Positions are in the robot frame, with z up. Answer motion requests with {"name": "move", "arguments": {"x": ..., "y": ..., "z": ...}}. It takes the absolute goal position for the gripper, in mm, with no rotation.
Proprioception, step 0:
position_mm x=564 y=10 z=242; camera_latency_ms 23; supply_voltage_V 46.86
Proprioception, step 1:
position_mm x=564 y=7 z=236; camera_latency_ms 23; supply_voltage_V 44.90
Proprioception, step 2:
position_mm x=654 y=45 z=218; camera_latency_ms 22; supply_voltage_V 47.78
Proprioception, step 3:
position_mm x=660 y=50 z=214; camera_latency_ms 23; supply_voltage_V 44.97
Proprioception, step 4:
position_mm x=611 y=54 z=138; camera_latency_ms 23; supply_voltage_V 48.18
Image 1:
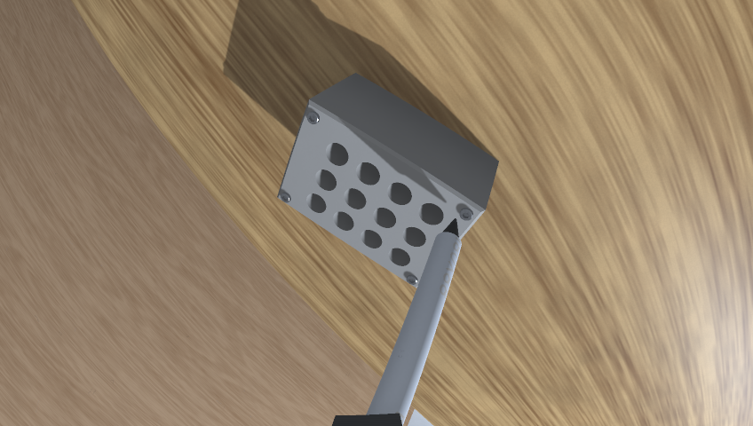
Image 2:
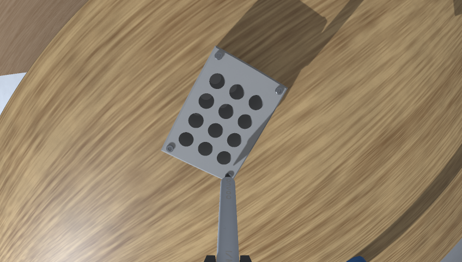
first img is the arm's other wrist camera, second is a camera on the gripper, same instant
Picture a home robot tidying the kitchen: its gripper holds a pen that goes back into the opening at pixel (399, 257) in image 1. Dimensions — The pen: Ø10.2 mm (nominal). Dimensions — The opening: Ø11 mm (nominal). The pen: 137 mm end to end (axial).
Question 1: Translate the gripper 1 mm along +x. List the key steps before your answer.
Now at x=611 y=54 z=138
Move by x=1 y=0 z=0
x: 611 + 1 = 612
y: 54 + 0 = 54
z: 138 + 0 = 138
Final answer: {"name": "move", "arguments": {"x": 612, "y": 54, "z": 138}}

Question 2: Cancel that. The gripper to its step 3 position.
{"name": "move", "arguments": {"x": 660, "y": 50, "z": 214}}

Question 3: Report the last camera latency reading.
23 ms

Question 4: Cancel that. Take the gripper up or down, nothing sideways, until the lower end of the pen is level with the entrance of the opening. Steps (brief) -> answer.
Now at x=611 y=54 z=138
Move by x=0 y=0 z=-4
x: 611 + 0 = 611
y: 54 + 0 = 54
z: 138 - 4 = 134
Final answer: {"name": "move", "arguments": {"x": 611, "y": 54, "z": 134}}
